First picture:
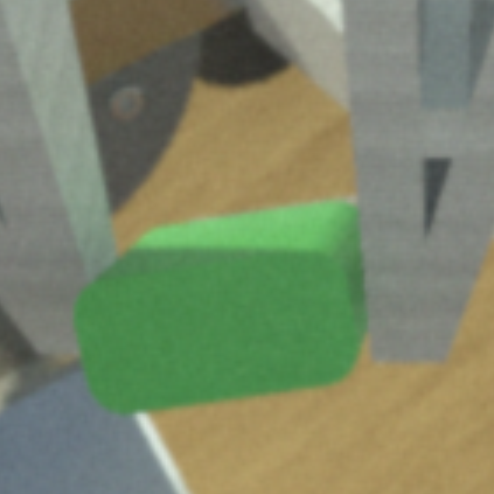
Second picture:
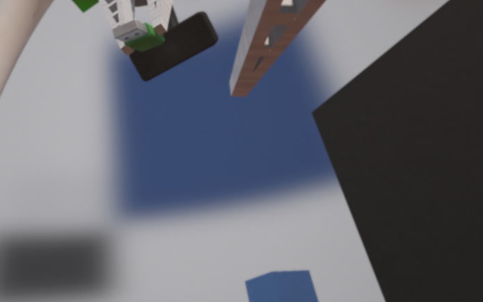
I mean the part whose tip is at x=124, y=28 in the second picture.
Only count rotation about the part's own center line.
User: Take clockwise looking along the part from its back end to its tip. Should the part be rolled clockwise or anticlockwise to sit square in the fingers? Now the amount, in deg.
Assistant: clockwise, 9.8 degrees
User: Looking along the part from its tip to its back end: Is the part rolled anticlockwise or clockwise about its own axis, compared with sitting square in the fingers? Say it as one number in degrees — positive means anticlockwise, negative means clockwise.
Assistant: -9.8
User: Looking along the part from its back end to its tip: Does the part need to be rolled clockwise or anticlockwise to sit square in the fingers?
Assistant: clockwise
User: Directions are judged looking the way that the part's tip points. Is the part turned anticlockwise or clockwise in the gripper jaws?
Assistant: anticlockwise
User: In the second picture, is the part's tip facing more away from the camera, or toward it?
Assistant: toward
